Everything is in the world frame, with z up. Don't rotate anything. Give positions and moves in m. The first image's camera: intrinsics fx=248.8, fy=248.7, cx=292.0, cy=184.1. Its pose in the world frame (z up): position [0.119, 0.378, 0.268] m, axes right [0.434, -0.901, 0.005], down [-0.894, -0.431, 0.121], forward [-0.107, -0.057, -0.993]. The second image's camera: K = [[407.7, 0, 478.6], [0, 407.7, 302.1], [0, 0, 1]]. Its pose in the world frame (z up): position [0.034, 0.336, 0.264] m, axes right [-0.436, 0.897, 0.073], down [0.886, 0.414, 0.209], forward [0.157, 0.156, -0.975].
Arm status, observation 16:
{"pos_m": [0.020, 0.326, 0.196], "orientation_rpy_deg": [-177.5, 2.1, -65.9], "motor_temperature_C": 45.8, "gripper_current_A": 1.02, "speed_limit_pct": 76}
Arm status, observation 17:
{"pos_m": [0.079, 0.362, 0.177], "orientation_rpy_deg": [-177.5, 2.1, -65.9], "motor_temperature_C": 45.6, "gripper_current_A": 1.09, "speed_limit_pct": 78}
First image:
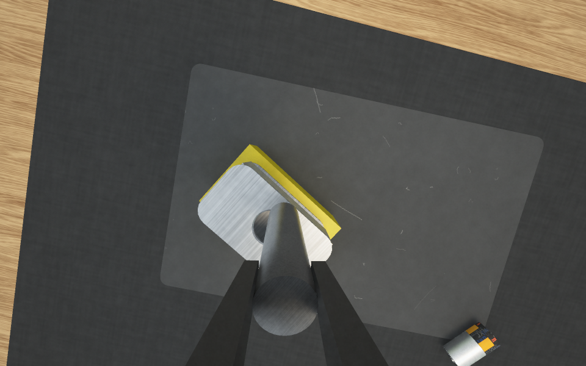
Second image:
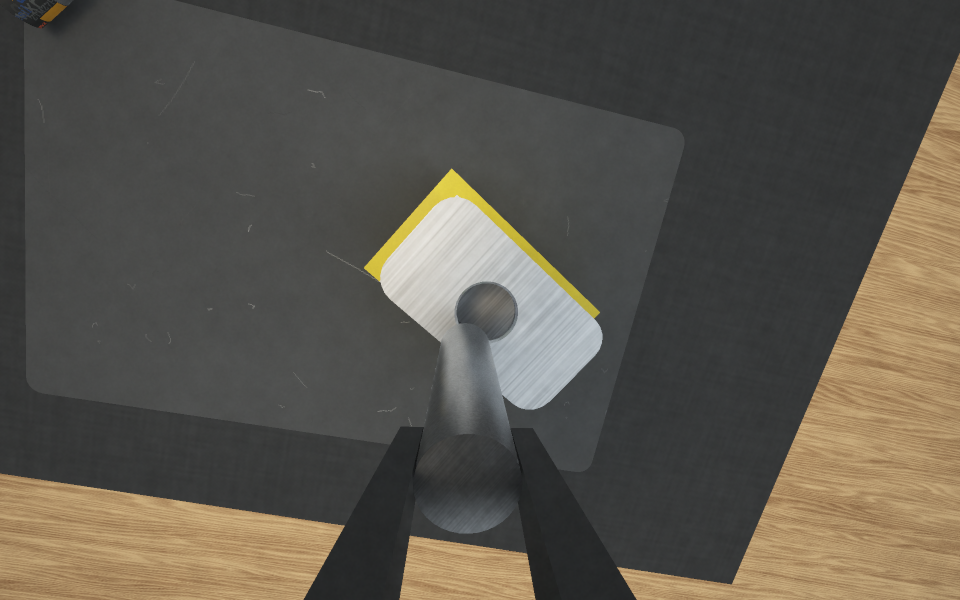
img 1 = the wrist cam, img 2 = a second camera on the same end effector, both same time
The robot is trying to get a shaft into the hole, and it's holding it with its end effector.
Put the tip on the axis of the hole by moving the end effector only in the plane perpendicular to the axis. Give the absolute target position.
[0.065, 0.366, 0.177]

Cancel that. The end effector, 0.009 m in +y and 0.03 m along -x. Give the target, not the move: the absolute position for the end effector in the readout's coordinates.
[0.049, 0.371, 0.177]

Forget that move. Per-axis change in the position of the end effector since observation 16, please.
[0.059, 0.036, -0.019]
